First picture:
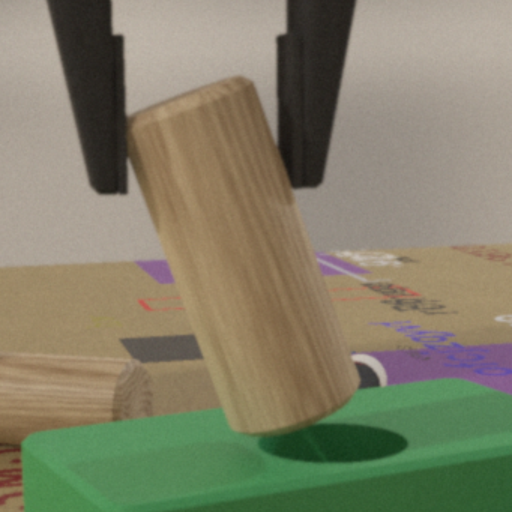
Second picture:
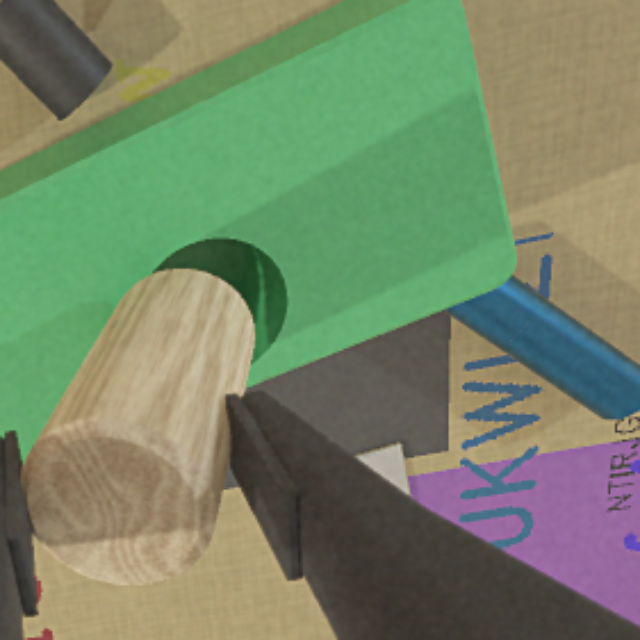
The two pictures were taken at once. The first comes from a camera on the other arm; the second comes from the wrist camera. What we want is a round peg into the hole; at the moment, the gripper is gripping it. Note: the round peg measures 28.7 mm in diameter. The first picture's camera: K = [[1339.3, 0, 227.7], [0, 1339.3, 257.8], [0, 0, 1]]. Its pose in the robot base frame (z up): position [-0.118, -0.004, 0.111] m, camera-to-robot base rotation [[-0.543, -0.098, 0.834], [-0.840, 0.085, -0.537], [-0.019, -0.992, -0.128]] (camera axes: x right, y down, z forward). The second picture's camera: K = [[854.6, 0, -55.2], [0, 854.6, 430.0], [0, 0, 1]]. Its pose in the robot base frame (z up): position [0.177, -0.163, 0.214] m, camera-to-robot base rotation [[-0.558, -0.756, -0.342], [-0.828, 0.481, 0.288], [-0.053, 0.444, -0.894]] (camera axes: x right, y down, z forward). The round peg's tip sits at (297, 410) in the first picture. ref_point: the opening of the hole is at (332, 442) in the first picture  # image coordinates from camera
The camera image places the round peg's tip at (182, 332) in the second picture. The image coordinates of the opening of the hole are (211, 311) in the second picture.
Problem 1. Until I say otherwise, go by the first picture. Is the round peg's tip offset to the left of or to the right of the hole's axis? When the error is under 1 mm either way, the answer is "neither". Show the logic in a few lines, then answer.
Leading end at (297, 410), hole at (332, 442)
Gap along the axis ≈ 7.5 mm
Pushed straight in, it lands at (298, 445)
Its miss has a component of 34.6 px left
Scale that way ≈ 4.78 px/mm
Offset = 34.6 / 4.78 = 7.2 mm
=> left
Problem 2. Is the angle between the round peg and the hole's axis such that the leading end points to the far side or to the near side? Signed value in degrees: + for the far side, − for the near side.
5
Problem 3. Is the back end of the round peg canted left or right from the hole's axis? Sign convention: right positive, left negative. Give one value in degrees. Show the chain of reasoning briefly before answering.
Leading end at (297, 410)
50 mm back along its center line: (215, 185)
If it were straight, that would be at (294, 169)
The difference has a component of 79.0 px left
At about 4.94 px/mm, that's 79.0 / 4.94 = 16.0 mm
Its back end leans asin(16.0 / 50) = 19° that way, so its leading end points right
=> -19
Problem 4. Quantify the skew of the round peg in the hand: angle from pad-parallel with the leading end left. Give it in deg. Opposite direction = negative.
-19
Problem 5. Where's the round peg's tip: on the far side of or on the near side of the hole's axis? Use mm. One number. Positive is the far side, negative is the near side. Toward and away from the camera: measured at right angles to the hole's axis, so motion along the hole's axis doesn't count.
-2.5
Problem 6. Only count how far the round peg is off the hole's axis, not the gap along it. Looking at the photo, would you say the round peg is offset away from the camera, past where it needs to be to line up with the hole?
No
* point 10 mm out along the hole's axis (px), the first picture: (332, 395)
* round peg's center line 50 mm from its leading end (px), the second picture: (135, 448)
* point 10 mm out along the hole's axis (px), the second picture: (222, 327)
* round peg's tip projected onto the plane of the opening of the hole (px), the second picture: (175, 320)
